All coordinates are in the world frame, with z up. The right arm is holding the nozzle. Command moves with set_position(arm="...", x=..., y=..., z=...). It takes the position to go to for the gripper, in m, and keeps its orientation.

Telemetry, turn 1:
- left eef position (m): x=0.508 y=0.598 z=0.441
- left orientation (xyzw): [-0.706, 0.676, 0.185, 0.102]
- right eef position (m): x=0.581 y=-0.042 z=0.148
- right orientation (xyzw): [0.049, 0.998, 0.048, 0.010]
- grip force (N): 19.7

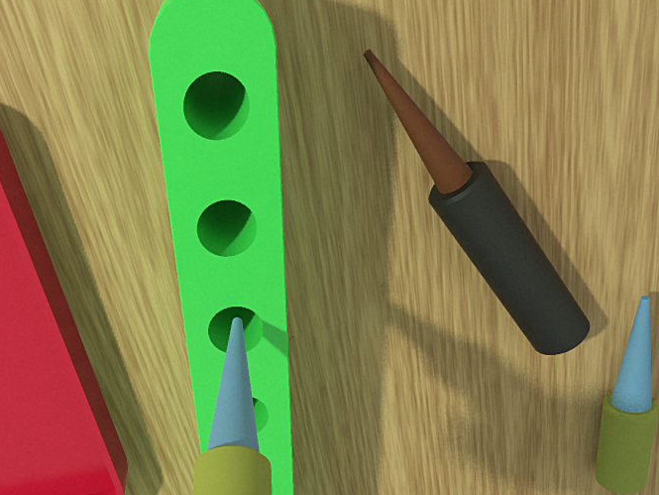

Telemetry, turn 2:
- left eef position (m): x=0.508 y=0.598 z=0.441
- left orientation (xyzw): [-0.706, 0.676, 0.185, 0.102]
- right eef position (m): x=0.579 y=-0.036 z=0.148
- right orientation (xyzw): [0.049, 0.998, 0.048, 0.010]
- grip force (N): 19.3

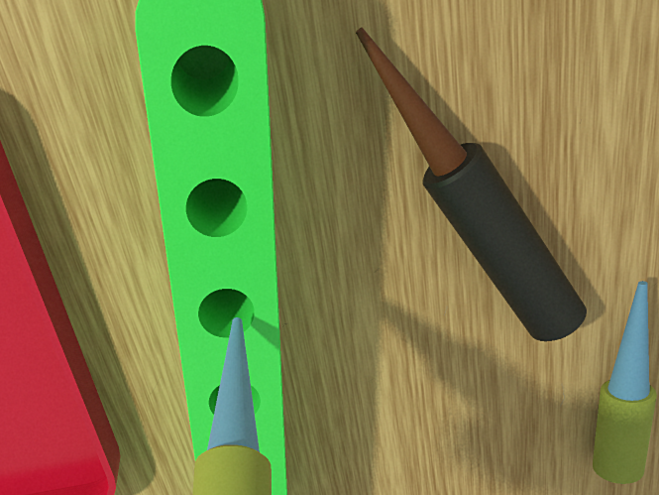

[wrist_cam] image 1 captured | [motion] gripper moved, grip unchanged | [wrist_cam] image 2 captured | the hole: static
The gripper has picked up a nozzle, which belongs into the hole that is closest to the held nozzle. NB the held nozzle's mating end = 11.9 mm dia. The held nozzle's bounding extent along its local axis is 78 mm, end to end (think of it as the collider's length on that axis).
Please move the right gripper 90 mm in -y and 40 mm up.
set_position(arm="right", x=0.579, y=-0.126, z=0.188)
